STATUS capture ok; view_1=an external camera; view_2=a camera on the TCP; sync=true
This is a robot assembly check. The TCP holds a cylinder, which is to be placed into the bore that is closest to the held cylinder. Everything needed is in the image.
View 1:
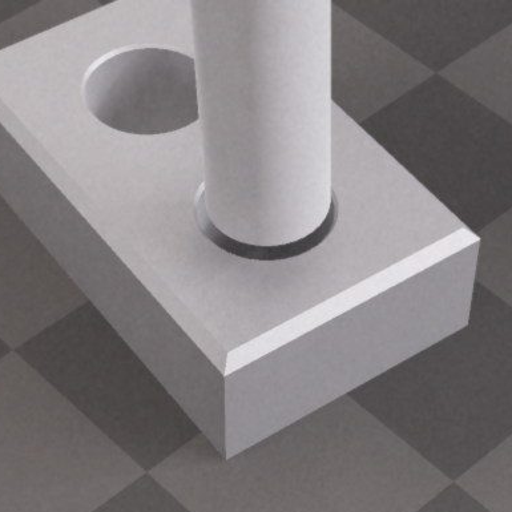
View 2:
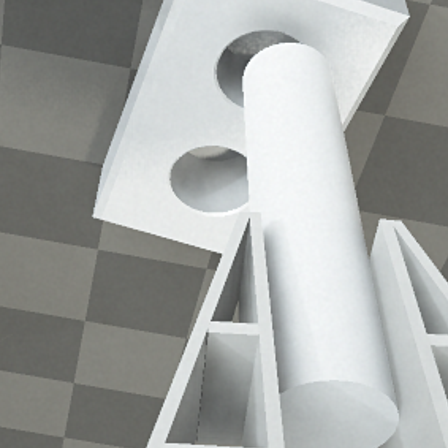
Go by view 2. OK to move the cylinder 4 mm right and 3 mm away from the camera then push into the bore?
No. That move goes the wrong way. Move the cylinder 4 mm left and 3 mm away from the camera. Then slide it straight in.
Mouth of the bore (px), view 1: [265, 207]
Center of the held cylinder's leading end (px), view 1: [267, 199]
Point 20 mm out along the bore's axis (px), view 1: [266, 102]
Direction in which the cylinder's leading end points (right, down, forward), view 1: [0.02, 0.62, 0.78]
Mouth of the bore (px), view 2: [264, 74]
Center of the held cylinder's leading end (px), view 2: [287, 80]
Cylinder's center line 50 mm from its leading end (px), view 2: [311, 271]
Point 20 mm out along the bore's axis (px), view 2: [267, 134]
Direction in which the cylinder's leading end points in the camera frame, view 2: [0.05, -0.61, 0.79]
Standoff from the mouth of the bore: 7 mm
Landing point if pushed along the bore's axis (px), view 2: [286, 61]
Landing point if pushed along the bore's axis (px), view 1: [267, 233]
